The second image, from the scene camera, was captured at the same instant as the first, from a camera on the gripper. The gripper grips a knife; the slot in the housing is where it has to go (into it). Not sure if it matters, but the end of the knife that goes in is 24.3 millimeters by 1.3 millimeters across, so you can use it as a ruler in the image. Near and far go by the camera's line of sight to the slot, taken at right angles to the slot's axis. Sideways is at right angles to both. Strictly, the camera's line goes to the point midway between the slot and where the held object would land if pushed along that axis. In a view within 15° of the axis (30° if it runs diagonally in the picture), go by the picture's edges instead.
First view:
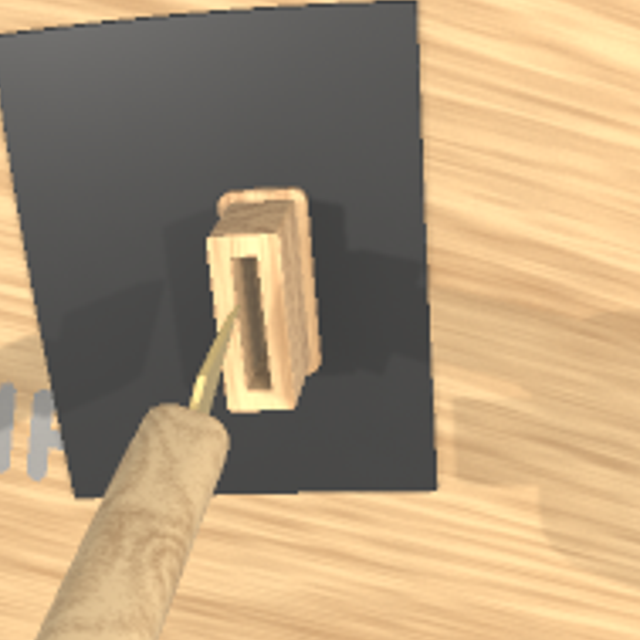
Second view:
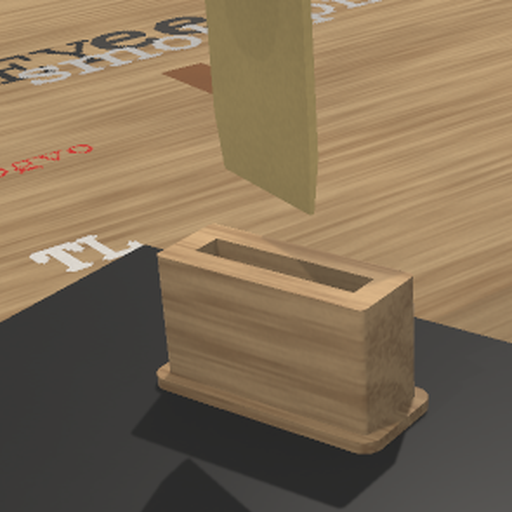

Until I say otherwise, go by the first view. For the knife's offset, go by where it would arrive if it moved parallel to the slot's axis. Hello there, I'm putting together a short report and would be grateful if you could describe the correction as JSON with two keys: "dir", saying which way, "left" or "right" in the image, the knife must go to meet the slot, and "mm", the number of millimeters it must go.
{"dir": "right", "mm": 2.4}
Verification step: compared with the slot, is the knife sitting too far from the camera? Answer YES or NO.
YES
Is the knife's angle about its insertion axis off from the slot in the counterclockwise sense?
No.
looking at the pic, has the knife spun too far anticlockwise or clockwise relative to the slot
clockwise
